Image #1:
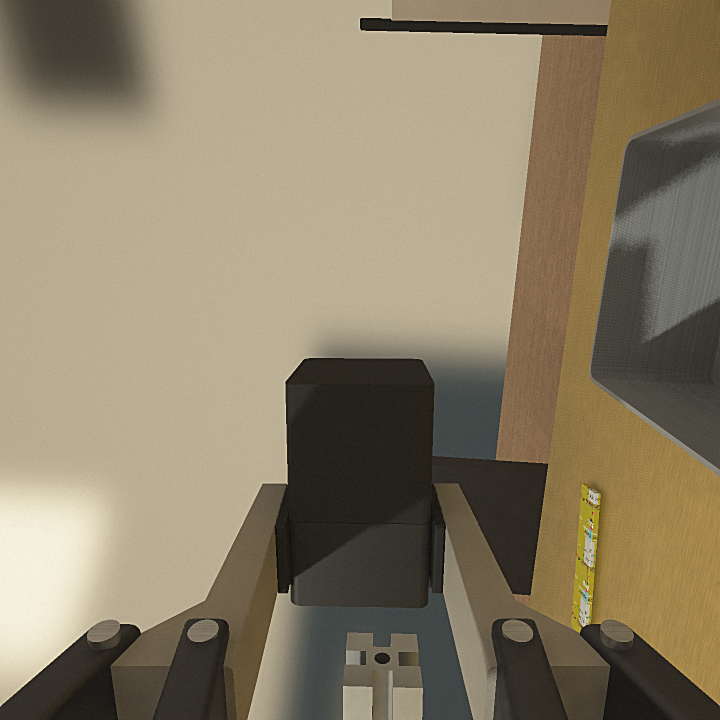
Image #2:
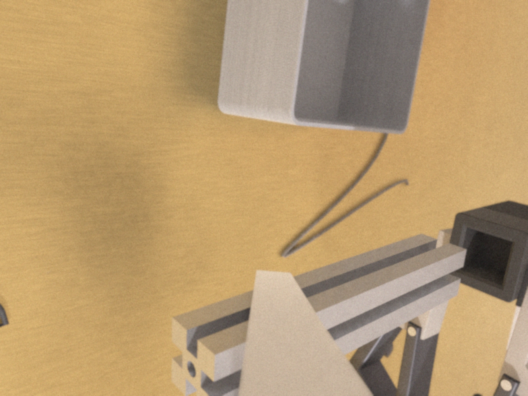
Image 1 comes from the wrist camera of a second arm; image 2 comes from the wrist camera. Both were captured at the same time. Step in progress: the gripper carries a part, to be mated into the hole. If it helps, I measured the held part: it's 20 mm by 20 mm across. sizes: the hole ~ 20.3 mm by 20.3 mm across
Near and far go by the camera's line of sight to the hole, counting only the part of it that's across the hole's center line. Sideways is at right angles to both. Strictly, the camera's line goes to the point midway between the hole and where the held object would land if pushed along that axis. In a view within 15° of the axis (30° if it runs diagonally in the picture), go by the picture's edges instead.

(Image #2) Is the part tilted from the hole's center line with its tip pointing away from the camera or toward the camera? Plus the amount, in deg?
Toward, 1°

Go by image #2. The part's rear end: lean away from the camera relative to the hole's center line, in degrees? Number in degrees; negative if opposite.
1

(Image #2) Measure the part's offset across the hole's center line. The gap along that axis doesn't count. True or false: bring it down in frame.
True

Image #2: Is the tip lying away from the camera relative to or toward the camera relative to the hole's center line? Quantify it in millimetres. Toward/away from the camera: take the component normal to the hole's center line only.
Away, 5 mm

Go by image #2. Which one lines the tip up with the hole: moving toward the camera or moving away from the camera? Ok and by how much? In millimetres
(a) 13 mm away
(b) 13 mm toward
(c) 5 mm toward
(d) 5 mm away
c
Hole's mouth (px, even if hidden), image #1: [360, 567]
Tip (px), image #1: [382, 658]
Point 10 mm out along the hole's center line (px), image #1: [360, 602]
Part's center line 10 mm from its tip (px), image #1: [381, 691]
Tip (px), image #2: [439, 263]
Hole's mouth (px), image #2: [482, 256]
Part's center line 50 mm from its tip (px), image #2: [362, 296]
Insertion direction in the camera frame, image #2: [0.76, -0.10, 0.64]
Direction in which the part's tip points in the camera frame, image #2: [0.77, -0.14, 0.63]
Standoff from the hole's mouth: 27 mm
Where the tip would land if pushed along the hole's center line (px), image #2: [470, 252]
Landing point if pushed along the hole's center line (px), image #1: [383, 568]
